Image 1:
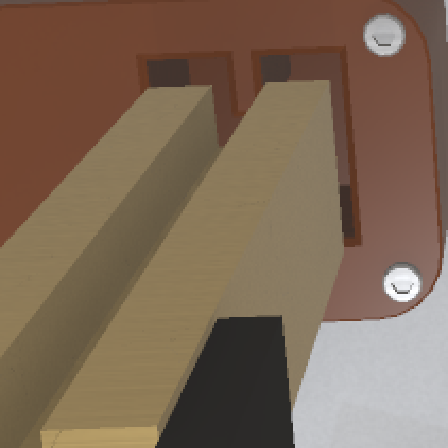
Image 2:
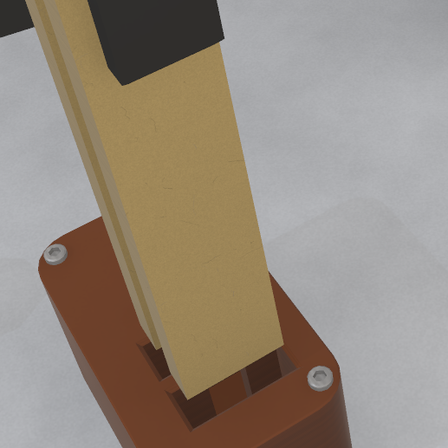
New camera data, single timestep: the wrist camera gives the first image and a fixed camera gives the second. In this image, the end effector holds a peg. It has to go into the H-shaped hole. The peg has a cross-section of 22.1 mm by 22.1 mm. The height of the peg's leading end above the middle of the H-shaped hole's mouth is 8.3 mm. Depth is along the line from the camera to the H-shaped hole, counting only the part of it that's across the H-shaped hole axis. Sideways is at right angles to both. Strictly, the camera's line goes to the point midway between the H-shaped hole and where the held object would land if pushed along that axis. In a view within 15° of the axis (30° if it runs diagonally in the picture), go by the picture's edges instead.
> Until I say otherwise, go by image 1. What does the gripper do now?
It's lined up and straight, so guide it straight in.
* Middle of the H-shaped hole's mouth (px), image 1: [251, 152]
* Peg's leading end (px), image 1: [247, 171]
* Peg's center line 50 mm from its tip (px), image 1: [174, 301]
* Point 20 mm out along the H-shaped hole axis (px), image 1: [227, 193]
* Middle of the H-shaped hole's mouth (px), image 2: [217, 354]
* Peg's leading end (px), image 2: [211, 334]
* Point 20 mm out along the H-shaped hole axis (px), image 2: [201, 297]
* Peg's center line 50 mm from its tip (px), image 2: [163, 168]
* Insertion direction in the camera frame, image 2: [0.09, 0.72, 0.69]
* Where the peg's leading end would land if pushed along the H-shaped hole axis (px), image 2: [217, 357]
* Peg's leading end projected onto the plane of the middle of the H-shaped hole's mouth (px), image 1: [257, 154]
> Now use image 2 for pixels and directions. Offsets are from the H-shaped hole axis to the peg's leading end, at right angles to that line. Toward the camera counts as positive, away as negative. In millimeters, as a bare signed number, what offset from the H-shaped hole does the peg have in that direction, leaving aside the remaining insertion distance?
0.8
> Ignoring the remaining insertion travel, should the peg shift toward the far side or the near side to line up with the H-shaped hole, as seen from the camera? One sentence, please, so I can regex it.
It should shift toward the far side.
